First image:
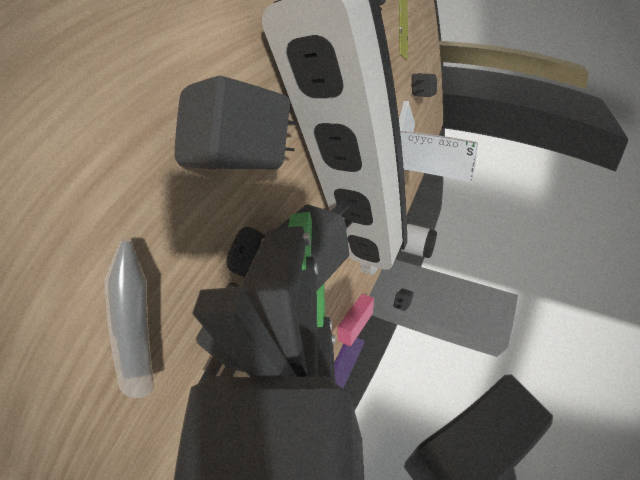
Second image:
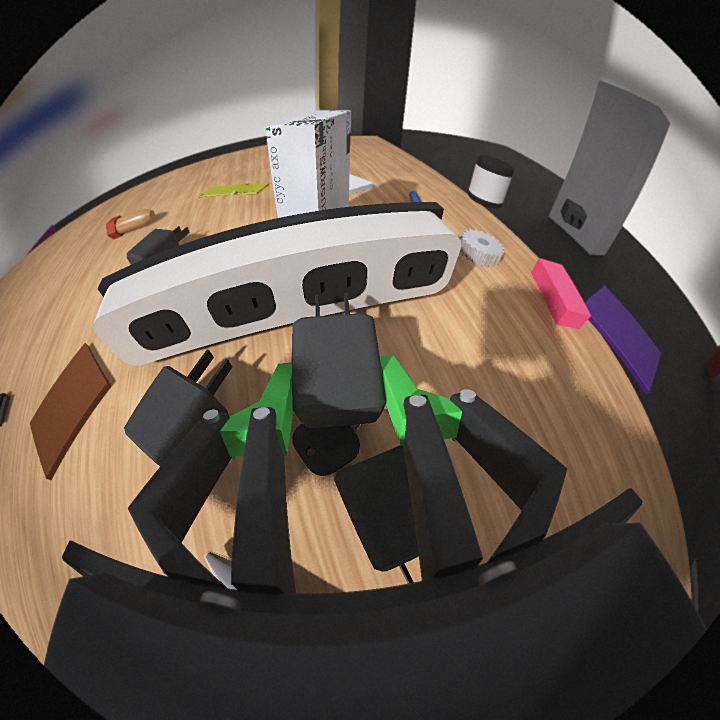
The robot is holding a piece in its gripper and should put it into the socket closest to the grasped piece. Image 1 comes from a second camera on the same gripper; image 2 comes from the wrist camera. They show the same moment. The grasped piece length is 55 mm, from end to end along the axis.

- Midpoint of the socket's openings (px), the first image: [353, 208]
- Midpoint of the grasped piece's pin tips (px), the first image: [347, 212]
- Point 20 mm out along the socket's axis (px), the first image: [339, 231]
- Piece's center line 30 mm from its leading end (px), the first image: [316, 241]
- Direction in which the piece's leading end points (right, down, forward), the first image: [0.62, -0.59, 0.52]
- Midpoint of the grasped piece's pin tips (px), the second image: [331, 297]
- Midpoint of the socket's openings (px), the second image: [335, 284]
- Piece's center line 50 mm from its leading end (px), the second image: [339, 406]
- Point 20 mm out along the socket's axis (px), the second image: [347, 315]
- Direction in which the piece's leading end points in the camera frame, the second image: [-0.11, -0.90, 0.43]
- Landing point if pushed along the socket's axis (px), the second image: [327, 286]
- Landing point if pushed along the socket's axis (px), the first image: [352, 203]

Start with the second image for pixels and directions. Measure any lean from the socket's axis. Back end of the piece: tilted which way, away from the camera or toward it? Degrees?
Away from the camera, 4°

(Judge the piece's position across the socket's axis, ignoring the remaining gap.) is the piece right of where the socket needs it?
no

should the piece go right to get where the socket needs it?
yes

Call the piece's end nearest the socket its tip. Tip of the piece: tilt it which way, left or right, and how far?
13° to the left

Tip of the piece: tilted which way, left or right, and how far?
13° to the right

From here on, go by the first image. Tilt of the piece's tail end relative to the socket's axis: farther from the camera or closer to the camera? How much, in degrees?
Closer, 6°

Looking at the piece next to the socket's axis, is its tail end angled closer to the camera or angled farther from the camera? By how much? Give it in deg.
Closer, 6°

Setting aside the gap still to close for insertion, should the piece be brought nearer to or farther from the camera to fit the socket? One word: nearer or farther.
farther
